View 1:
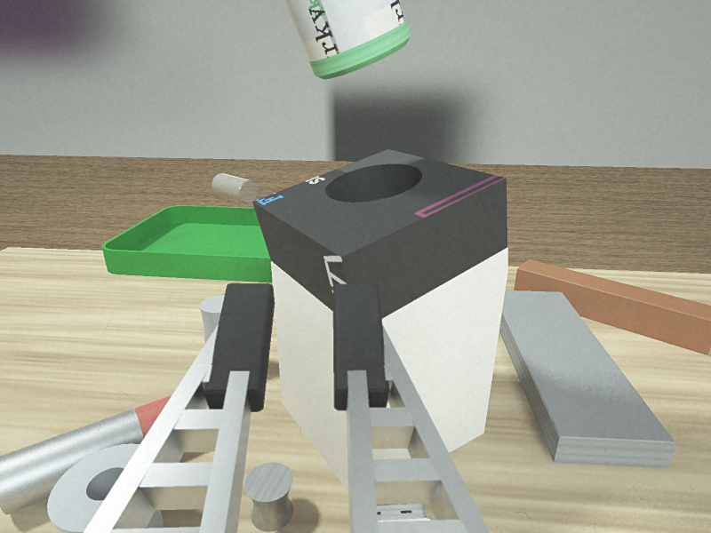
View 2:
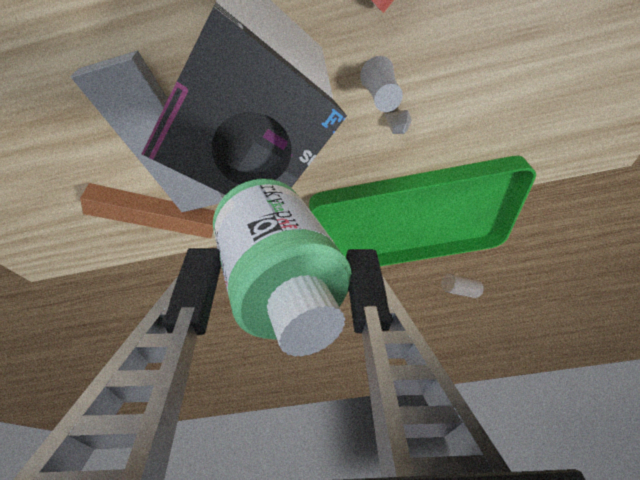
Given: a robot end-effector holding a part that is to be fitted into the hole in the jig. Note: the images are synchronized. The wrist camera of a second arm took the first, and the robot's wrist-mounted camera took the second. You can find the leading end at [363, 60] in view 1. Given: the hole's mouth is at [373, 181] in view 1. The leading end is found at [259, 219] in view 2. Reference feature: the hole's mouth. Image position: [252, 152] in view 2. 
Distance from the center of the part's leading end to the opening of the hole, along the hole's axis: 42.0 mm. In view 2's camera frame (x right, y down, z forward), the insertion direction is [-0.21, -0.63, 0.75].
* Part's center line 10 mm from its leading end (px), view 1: [353, 30]
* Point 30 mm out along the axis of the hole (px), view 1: [359, 101]
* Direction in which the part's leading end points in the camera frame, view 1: [0.36, 0.79, 0.49]
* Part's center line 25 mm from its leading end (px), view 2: [277, 256]
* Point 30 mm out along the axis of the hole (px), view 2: [256, 183]
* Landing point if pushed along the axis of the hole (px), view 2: [253, 170]
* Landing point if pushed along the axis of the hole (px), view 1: [381, 172]
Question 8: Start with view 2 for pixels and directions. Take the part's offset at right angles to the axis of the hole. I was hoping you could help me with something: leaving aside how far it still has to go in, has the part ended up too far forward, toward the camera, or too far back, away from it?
back
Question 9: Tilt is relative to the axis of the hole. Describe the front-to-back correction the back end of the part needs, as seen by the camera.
Leaning away from the camera
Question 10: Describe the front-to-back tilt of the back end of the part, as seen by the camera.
Leaning toward the camera
